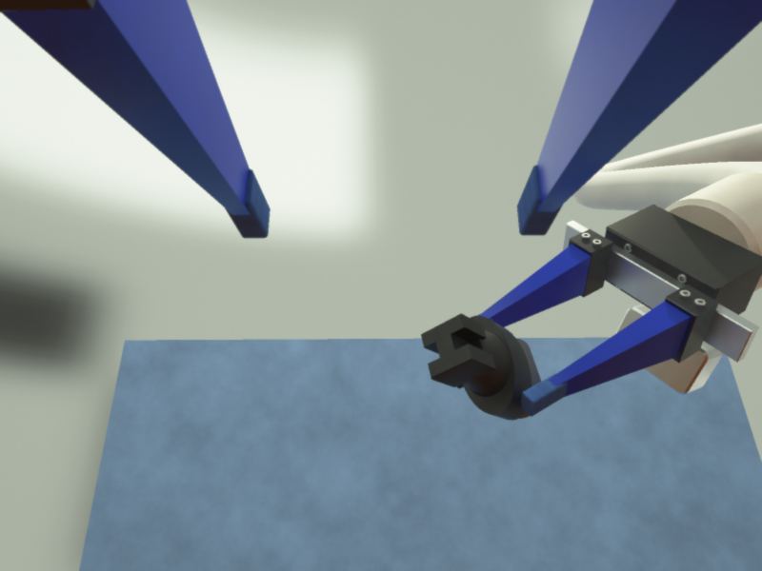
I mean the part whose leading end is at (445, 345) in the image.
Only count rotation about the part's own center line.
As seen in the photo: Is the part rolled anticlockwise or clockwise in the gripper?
Clockwise
